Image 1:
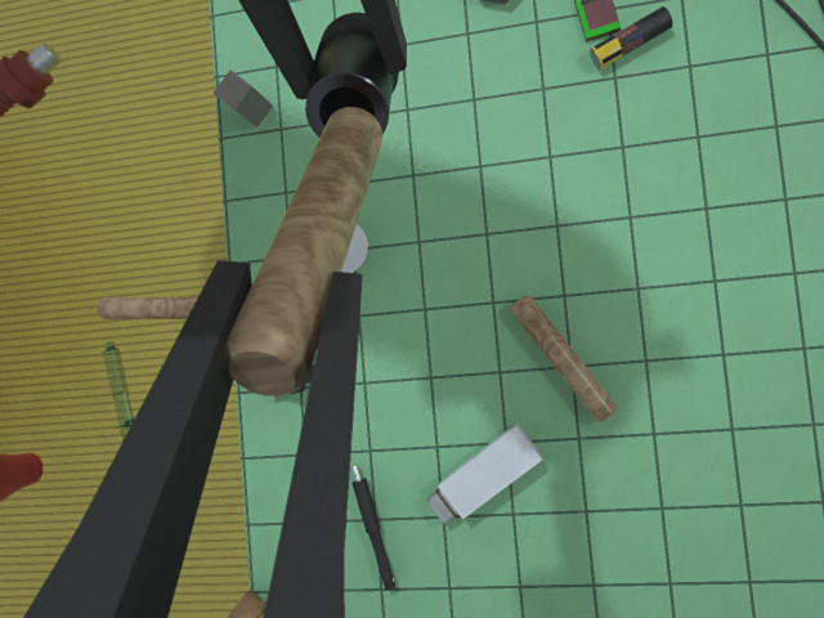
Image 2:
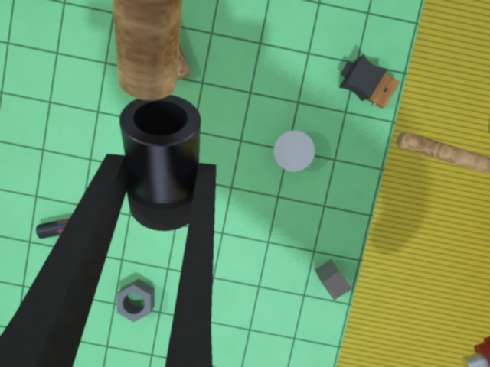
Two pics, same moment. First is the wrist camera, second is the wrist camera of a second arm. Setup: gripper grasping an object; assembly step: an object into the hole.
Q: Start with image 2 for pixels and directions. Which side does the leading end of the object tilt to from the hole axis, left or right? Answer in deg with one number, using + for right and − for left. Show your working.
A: Leading end at (147, 86)
20 mm back along its center line: (147, 21)
If it were straight, that would be at (141, 18)
The difference has a component of 5.7 px right
At about 4.19 px/mm, that's 5.7 / 4.19 = 1.4 mm
Its tail end leans asin(1.4 / 20) = 4° that way, so its leading end points left
Answer: -4
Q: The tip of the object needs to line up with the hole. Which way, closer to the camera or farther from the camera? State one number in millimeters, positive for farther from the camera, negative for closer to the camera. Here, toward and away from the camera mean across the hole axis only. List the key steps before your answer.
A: Image 2: leading end at (147, 86), hole at (160, 117)
Image 1: leading end at (355, 130), hole at (347, 113)
Let g be the gap along the axis, d the offset away from image 2's camera, and s the offset to the right in image 2
s ≈ -3.1 mm
In image 2 it looks 8.8 mm out along the axis: 0.77 g + 0.64 d + 0.01 s = 8.8
In image 1 it looks 3.3 mm across the axis (right is positive): 0.71 d - 0.7 s = 3.3
Solving: g = 10.1 mm, d = 1.6 mm
Answer: -1.6
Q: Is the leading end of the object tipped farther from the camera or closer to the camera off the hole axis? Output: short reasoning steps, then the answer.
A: If it were straight, the object would be seen about 54° from end-on
It's seen about 51° from end-on
Its tail end leans 54 - 51 = 3° closer to the camera, so its leading end points farther from the camera
Answer: Farther
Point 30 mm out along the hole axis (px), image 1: (334, 169)
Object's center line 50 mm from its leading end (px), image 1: (314, 238)
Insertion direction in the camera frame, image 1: [0.03, -0.69, 0.72]
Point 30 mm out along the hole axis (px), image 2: (154, 22)
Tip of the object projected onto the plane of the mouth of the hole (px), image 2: (150, 114)
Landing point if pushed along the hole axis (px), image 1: (358, 113)
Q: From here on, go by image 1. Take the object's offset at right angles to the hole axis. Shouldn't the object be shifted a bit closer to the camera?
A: No
